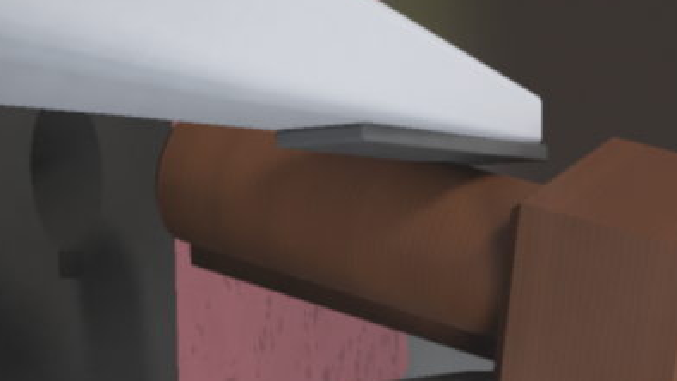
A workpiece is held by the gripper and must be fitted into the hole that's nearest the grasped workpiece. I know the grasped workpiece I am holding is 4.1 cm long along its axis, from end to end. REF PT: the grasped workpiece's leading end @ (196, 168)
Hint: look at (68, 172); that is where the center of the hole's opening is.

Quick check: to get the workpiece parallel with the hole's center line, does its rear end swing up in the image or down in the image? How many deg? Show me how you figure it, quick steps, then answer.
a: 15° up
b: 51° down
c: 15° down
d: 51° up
Leading end at (196, 168)
30 mm back along its center line: (574, 278)
If it were straight, that would be at (610, 158)
The difference has a component of 115.1 px down in the image
At about 14.78 px/mm, that's 115.1 / 14.78 = 7.8 mm
Its rear end leans asin(7.8 / 30) = 15° that way, so its leading end points up in the image
=> a
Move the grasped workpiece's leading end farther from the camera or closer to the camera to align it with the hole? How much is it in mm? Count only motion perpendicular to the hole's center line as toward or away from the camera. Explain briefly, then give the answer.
Leading end at (196, 168), hole at (68, 172)
Gap along the axis ≈ 8.8 mm
Pushed straight in, it lands at (81, 171)
Its miss has a component of 12.9 px farther from the camera
Scale that way ≈ 6.01 px/mm
Offset = 12.9 / 6.01 = 2.1 mm
=> closer, 2.1 mm
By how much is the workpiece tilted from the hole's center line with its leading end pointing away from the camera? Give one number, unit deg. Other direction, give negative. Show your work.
If it were straight, the workpiece would be seen about 70° from end-on
It's seen about 56° from end-on
Its rear end leans 70 - 56 = 14° closer to the camera, so its leading end points farther from the camera
=> 14
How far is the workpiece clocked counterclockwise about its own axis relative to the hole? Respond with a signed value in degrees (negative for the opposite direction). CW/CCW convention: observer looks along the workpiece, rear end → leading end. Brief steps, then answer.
Across its leading end, its midline runs from (196, 239) to (197, 95)
Matched to the hole, that would run from (178, 243) to (214, 93)
So it's rolled about 22° counterclockwise
=> 22
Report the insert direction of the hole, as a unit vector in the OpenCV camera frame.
[-0.99, 0.01, 0.12]
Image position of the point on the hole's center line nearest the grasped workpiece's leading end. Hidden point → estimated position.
(186, 169)
